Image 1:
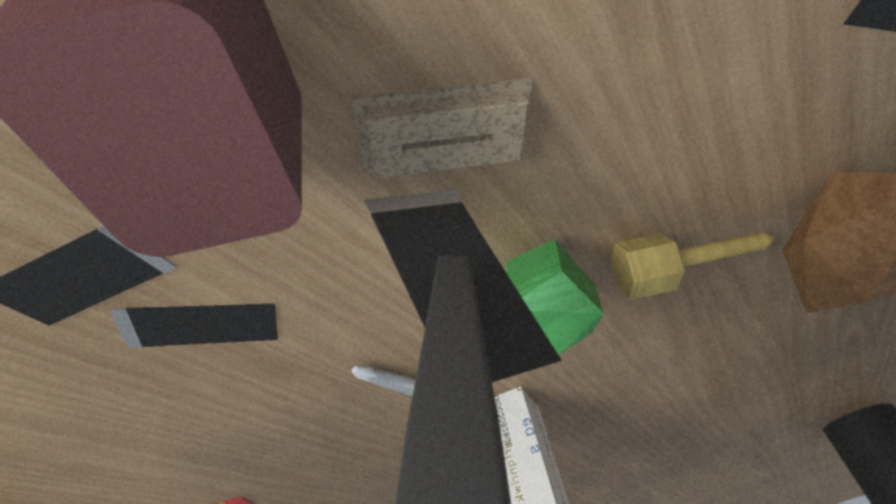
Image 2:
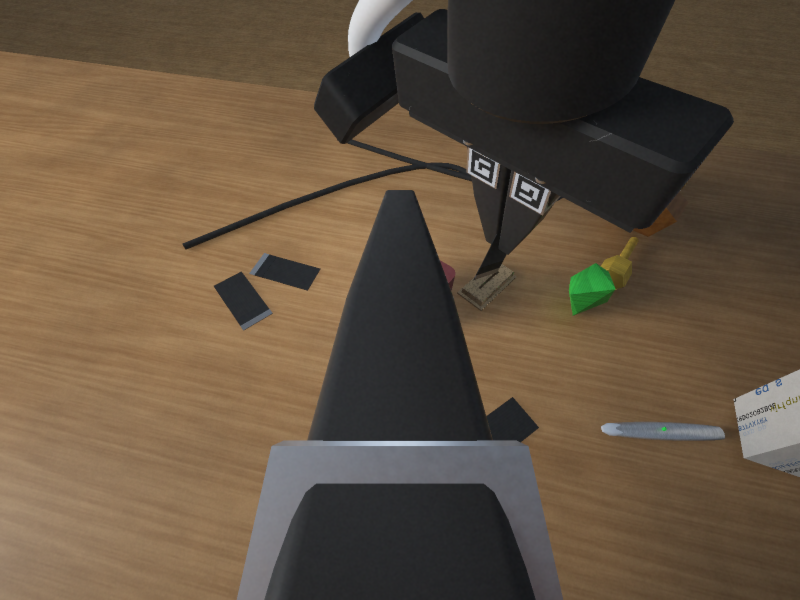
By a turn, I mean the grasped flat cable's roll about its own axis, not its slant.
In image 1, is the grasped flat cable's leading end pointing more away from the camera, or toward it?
away
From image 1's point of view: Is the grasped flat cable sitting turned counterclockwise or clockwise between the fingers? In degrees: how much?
13.8° clockwise
